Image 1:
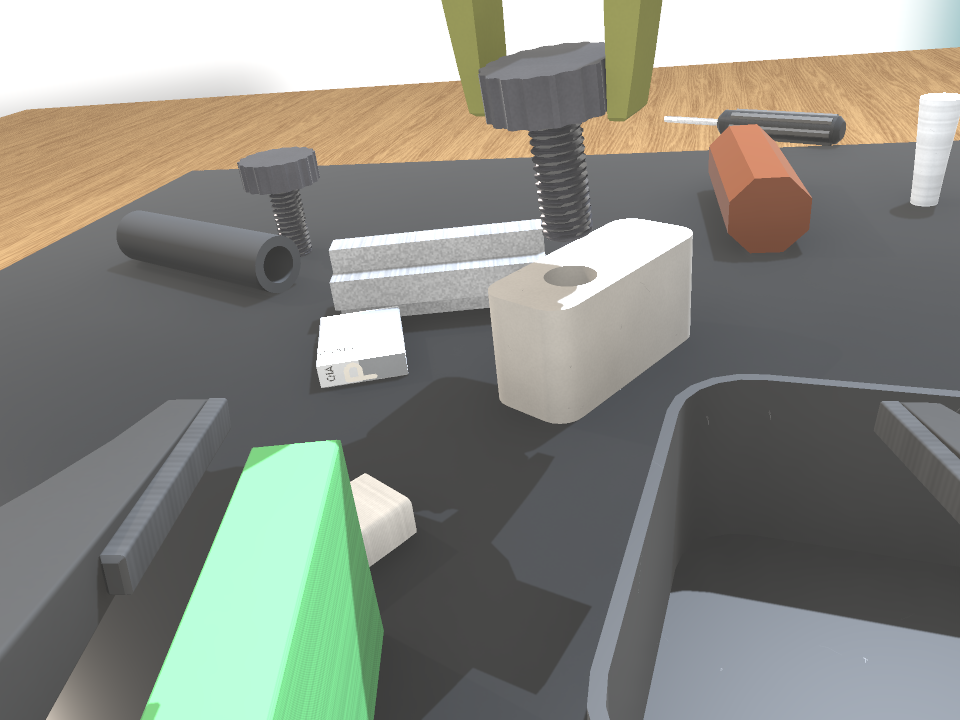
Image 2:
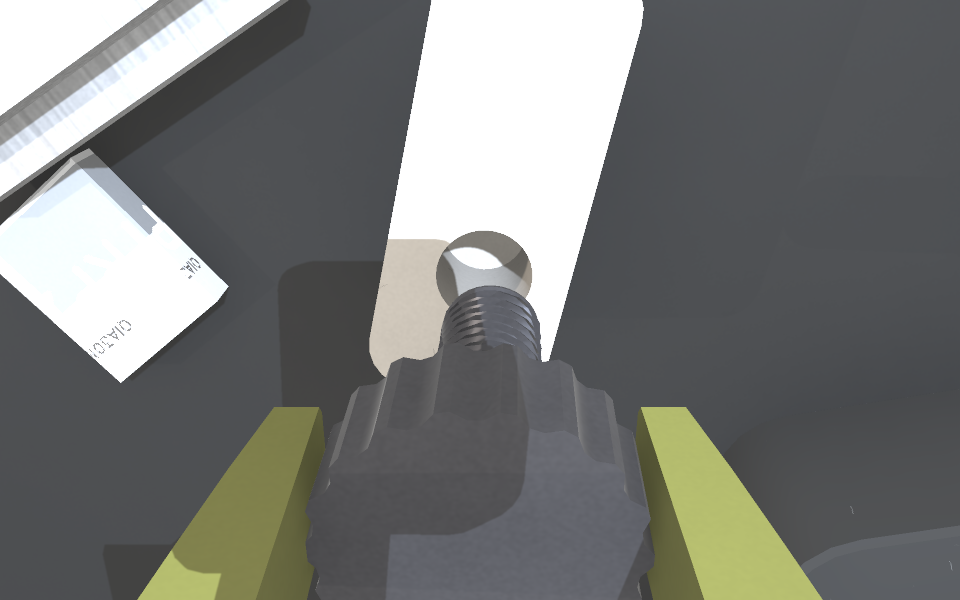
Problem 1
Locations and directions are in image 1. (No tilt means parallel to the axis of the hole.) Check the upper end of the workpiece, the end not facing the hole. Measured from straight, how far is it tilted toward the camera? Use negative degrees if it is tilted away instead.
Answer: 3.6°
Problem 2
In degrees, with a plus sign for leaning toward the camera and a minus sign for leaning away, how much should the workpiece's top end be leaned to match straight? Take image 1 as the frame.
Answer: -3.6°
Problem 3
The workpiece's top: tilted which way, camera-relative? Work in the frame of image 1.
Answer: Toward the camera.
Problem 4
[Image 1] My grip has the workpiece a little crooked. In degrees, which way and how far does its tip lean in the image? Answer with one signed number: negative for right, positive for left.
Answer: -3.8°
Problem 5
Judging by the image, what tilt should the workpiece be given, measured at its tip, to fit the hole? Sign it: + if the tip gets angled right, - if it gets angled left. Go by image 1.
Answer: -3.8°
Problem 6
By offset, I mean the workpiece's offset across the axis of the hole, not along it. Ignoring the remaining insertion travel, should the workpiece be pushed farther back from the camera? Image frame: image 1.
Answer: Yes.
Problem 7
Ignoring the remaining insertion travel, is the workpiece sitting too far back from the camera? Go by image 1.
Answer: No.
